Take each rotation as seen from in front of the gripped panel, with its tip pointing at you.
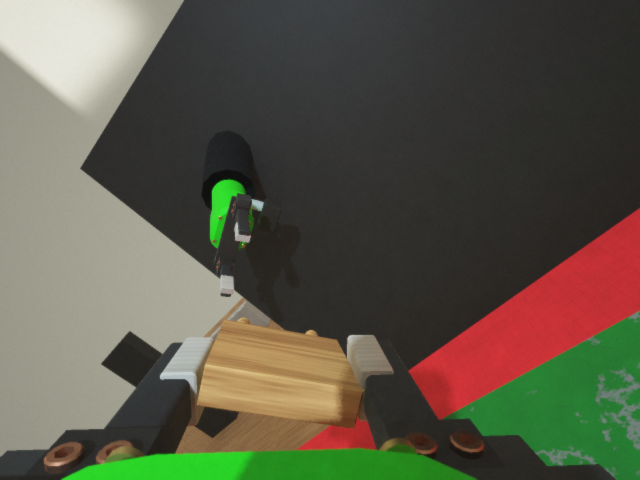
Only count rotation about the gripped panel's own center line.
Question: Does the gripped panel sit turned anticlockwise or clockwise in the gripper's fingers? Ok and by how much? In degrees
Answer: 12.6° anticlockwise

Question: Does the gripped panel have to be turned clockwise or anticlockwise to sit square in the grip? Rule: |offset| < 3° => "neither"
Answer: clockwise
